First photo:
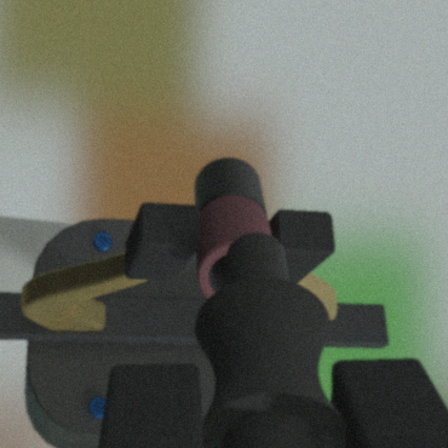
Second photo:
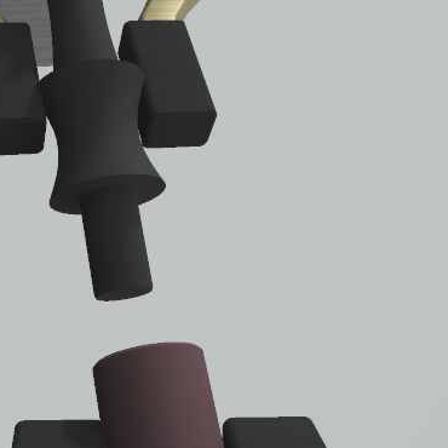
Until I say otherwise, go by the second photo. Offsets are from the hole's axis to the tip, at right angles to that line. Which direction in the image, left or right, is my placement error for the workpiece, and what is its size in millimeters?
Left, 1.4 mm
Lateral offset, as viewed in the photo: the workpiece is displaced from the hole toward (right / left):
Left
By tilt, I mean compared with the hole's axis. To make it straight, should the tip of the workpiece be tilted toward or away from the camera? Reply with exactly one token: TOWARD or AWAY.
TOWARD
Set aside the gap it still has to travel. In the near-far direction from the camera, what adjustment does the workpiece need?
Move it nearer the camera.
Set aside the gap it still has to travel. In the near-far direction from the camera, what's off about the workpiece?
It's too far from the camera.
